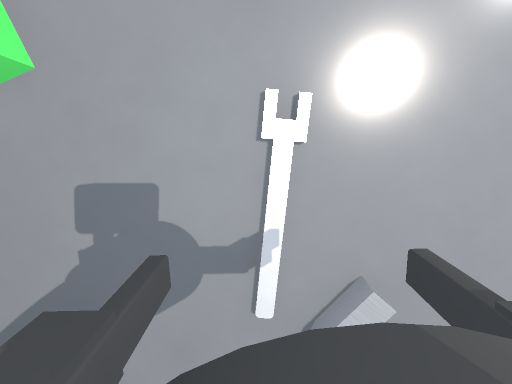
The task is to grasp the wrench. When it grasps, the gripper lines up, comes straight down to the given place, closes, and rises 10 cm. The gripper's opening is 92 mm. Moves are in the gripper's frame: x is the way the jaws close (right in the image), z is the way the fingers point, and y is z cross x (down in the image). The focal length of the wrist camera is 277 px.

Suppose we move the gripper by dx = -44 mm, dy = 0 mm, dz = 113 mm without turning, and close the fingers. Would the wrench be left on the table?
Yes

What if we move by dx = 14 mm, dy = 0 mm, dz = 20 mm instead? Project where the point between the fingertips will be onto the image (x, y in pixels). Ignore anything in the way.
(312, 247)

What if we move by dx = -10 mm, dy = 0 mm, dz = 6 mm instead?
(261, 262)

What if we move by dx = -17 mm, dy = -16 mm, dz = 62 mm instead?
(247, 197)

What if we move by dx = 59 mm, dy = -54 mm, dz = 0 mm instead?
(453, 122)
